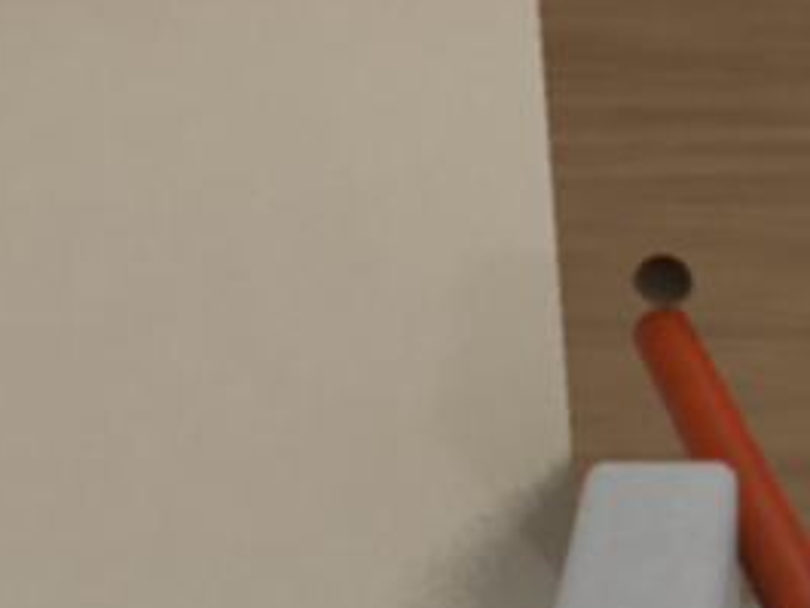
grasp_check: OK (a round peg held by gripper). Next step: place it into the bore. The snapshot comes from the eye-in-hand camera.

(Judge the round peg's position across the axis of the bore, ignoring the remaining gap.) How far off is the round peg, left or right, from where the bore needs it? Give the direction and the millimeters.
0.9 mm right
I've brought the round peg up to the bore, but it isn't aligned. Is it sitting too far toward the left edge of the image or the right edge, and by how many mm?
The right edge, 0.9 mm
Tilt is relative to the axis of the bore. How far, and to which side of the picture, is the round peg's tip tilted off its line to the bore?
18° to the left
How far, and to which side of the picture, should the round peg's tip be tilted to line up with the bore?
18° to the right
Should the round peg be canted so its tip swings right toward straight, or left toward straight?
Right
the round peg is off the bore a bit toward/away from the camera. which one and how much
toward, 4.0 mm
